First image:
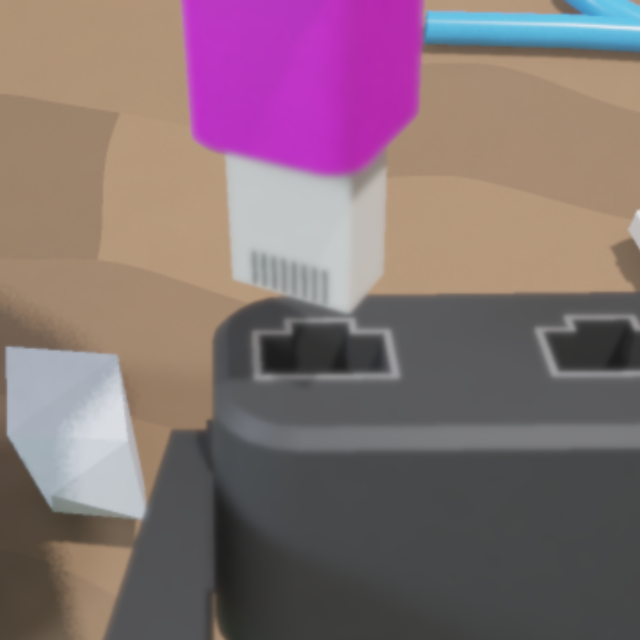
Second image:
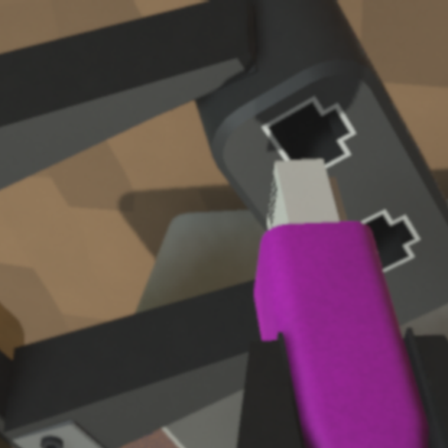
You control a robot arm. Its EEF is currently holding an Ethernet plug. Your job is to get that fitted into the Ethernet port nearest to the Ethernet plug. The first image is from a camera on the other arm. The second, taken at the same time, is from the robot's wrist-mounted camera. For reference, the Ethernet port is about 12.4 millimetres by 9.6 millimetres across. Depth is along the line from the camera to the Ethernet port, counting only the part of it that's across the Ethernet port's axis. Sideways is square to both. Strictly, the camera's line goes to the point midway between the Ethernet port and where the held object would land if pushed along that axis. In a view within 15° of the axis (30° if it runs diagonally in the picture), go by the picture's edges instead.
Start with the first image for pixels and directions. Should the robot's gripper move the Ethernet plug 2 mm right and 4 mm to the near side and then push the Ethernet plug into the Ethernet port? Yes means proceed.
No. That move goes the wrong way. Tilt the Ethernet plug's rear end 2 deg right and 5 deg to the far side, pivoting on its tip. Twist it 32 deg counterclockwise, as seen from its rear end. Shift the Ethernet plug 2 mm right and 4 mm to the far side. Then guide it straight in.
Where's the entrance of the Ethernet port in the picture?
(323, 354)
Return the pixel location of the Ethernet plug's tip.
(307, 278)
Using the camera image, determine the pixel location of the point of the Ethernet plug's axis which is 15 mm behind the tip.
(305, 126)
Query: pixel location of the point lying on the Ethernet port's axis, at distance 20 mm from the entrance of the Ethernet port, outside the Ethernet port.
(332, 162)
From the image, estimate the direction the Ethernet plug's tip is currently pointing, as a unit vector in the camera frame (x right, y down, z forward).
[0.07, 0.76, 0.65]
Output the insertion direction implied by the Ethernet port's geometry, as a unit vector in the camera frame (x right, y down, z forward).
[0.02, 0.81, 0.58]
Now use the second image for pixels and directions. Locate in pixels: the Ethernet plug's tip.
(293, 190)
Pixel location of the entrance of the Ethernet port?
(306, 140)
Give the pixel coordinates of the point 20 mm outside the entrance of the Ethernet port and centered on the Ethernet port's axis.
(343, 228)
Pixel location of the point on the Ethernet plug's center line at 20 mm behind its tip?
(316, 288)
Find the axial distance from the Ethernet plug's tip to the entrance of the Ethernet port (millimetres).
11
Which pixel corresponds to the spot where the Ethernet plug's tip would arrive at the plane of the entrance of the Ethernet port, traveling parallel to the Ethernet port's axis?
(276, 145)
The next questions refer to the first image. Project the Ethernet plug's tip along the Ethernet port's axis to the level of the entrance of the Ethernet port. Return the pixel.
(304, 377)
